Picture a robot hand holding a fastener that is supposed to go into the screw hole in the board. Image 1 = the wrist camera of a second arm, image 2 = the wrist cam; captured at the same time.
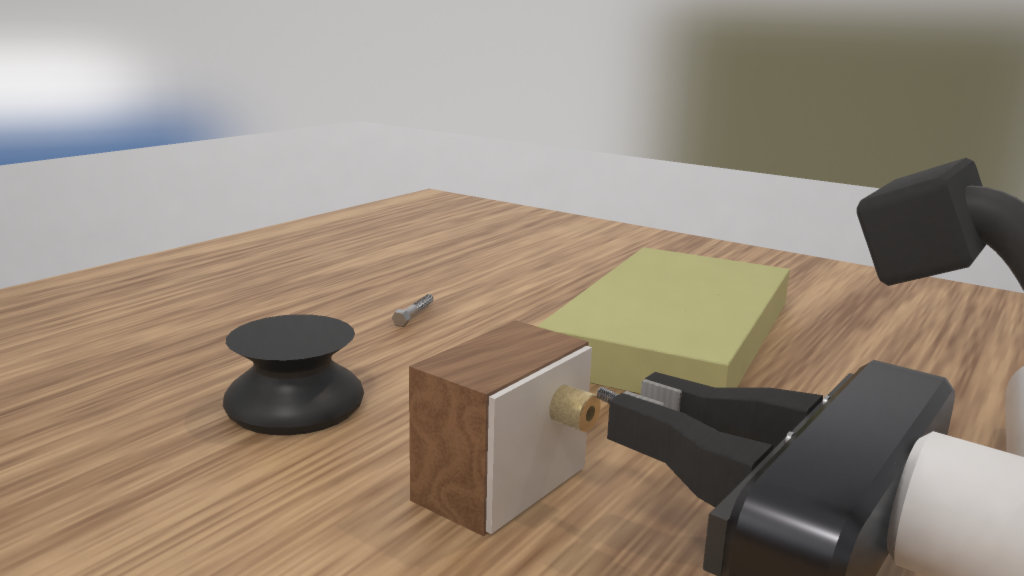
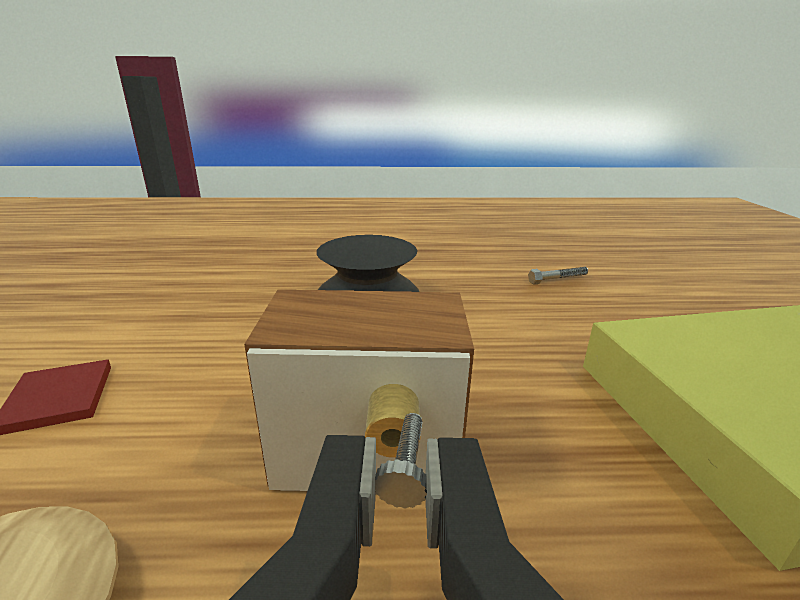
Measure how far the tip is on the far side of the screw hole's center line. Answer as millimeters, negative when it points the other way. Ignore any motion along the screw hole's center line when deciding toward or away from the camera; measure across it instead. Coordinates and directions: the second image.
-7
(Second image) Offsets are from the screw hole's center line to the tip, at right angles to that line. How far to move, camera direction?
7 mm away from the camera.
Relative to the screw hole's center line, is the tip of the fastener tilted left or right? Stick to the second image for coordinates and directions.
right
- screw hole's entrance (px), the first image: (590, 413)
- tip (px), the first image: (600, 392)
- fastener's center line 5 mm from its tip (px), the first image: (610, 397)
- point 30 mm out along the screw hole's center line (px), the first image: (660, 438)
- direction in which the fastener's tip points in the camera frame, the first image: [-0.69, -0.30, 0.66]
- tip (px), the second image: (413, 419)
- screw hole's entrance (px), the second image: (392, 438)
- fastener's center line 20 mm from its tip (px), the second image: (400, 483)
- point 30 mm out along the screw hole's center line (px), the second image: (388, 541)
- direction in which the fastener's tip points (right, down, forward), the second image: [0.18, -0.49, 0.86]
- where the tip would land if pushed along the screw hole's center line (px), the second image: (413, 418)
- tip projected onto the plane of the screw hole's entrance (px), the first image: (599, 392)
